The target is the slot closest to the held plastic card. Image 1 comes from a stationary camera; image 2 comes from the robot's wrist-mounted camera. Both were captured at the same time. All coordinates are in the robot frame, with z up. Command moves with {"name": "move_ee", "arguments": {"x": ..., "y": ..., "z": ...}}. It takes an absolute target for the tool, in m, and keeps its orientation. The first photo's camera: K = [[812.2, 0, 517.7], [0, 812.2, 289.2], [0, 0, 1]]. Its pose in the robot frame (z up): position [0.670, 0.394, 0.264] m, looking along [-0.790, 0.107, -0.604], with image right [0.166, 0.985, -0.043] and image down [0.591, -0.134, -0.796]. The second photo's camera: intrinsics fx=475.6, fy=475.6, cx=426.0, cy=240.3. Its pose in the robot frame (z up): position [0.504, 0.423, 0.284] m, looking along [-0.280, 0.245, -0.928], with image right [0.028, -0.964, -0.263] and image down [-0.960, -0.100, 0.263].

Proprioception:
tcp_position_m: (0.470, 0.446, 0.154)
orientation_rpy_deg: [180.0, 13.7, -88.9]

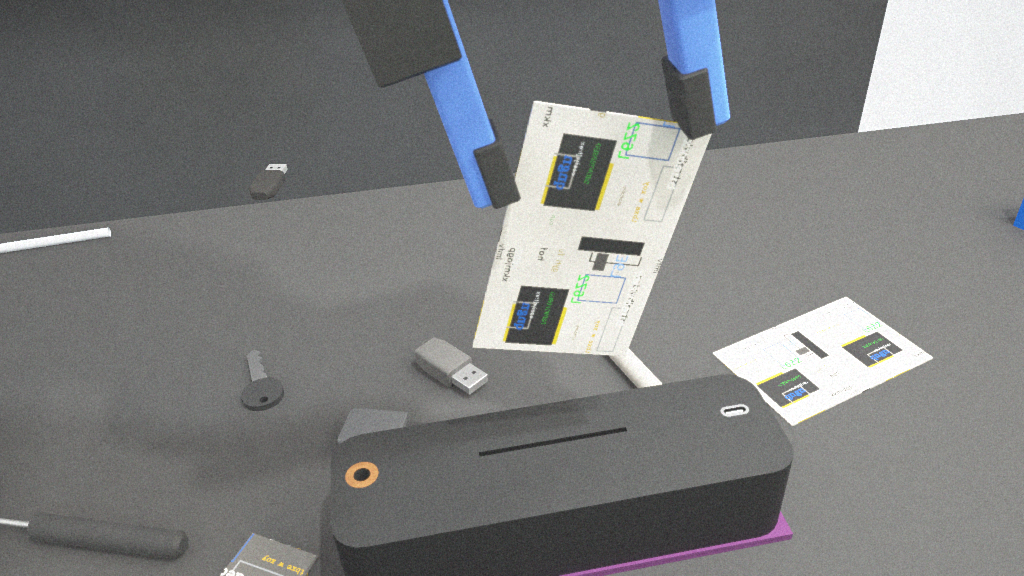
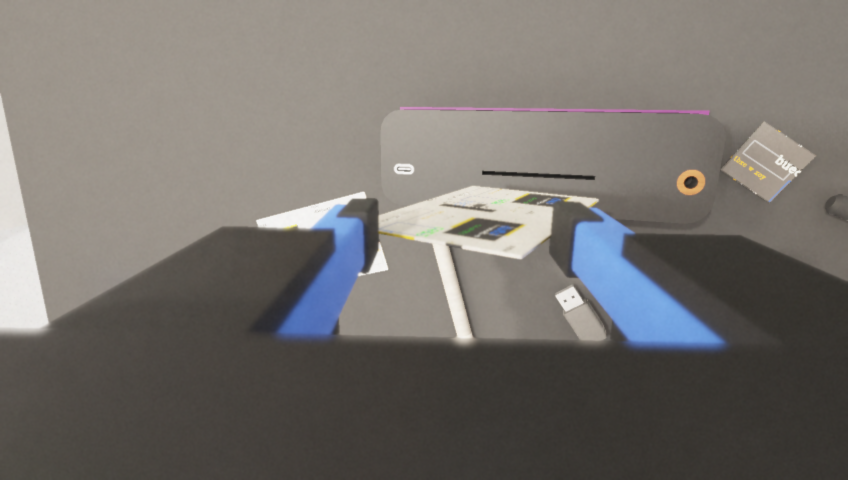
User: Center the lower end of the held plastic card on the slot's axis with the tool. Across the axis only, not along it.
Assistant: {"name": "move_ee", "arguments": {"x": 0.472, "y": 0.446, "z": 0.154}}
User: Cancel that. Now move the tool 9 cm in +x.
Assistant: {"name": "move_ee", "arguments": {"x": 0.560, "y": 0.446, "z": 0.154}}
